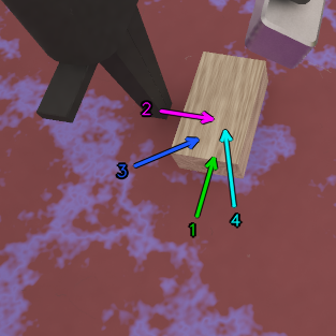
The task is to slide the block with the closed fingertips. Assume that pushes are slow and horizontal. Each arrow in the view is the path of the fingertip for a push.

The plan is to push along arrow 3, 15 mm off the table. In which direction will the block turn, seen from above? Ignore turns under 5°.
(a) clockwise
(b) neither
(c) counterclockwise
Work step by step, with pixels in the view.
The push goes from [135, 165] to [196, 139].
In the view, it goes mostly right.
The center of mass is at [222, 114].
The push's line passes below the center of mass.
Pushing right, below the center of mass, turns it counterclockwise.
Answer: c
